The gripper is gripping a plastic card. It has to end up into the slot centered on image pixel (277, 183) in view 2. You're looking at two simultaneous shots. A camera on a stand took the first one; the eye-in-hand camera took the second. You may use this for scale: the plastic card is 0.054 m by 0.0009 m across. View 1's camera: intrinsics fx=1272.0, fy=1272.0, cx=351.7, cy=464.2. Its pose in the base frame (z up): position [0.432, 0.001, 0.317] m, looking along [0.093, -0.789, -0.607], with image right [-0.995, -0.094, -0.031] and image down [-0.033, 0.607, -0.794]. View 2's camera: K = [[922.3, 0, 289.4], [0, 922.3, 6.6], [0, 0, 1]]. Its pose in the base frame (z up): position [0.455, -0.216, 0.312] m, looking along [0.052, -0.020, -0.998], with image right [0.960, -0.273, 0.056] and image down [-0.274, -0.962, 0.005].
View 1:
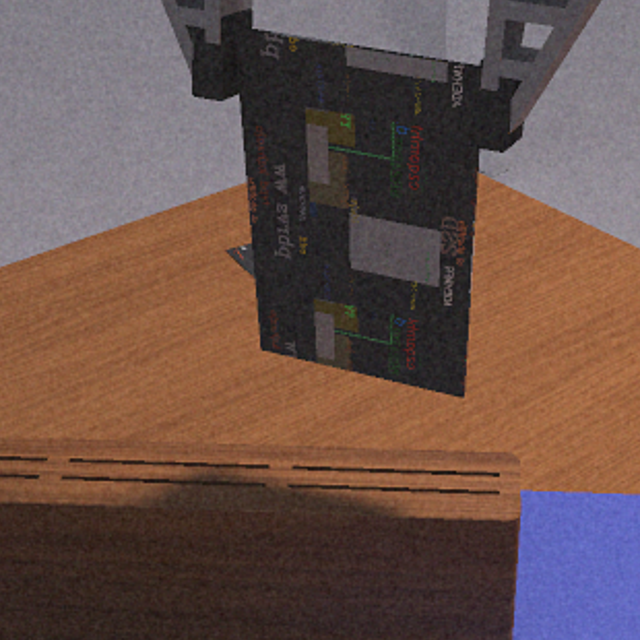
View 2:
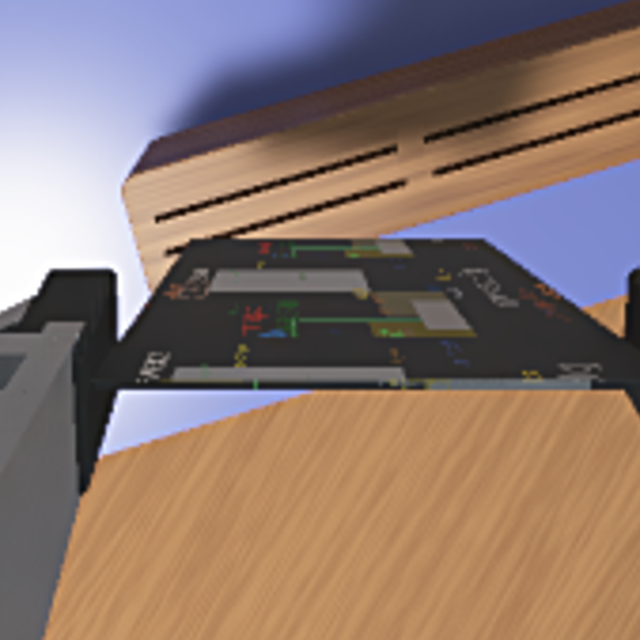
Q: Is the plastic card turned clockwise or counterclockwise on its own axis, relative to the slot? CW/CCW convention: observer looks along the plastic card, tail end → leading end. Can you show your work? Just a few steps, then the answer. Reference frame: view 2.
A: Across its leading end, its midline runs from (198, 240) to (476, 240)
Matched to the slot, that would run from (203, 280) to (470, 201)
So it's rolled about 16° clockwise
Final answer: Clockwise
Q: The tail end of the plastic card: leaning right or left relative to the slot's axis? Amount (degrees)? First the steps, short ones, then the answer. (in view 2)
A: Leading end at (337, 240)
50 mm back along its center line: (357, 300)
If it were straight, that would be at (378, 340)
The difference has a component of 21.2 px left
At about 7.65 px/mm, that's 21.2 / 7.65 = 2.8 mm
Its tail end leans asin(2.8 / 50) = 3° that way, so its leading end points right
Final answer: 3° left
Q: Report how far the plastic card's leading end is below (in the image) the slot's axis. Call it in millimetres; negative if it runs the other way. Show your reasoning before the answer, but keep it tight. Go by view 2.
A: Leading end at (337, 240), slot at (277, 183)
Gap along the axis ≈ 31.0 mm
Pushed straight in, it lands at (322, 204)
Its miss has a component of 21.1 px toward the bottom of the picture
Scale that way ≈ 4.6 px/mm
Offset = 21.1 / 4.6 = 4.6 mm
Final answer: +4.6
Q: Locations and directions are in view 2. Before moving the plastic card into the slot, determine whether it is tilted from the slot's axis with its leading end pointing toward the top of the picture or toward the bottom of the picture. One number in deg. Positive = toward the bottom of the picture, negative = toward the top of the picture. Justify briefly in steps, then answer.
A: Leading end at (337, 240)
50 mm back along its center line: (357, 300)
If it were straight, that would be at (378, 340)
The difference has a component of 39.5 px toward the top of the picture
At about 7.68 px/mm, that's 39.5 / 7.68 = 5.1 mm
Its tail end leans asin(5.1 / 50) = 6° that way, so its leading end points toward the bottom of the picture
Final answer: +6
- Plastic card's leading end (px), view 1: (360, 373)
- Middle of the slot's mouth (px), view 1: (392, 489)
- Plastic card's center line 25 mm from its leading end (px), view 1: (359, 291)
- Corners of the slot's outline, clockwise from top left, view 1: (290, 483), (496, 490), (496, 494), (290, 487)
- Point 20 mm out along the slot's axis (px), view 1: (391, 426)
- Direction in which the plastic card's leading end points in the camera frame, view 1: [0.02, 0.72, 0.70]
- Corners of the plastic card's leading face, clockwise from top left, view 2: (198, 238), (476, 238), (476, 243), (198, 243)
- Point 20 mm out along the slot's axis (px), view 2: (281, 203)
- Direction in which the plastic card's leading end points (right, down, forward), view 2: [0.00, 0.10, 1.00]
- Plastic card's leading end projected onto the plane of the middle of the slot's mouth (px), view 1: (363, 471)
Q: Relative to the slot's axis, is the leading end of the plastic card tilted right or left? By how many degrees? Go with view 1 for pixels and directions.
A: 1° left
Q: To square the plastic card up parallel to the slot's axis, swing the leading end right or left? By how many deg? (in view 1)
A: 1° right
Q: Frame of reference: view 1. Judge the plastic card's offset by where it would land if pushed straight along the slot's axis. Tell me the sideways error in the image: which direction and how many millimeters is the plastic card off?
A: Left, 7.5 mm
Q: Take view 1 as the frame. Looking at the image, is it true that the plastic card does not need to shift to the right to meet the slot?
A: No
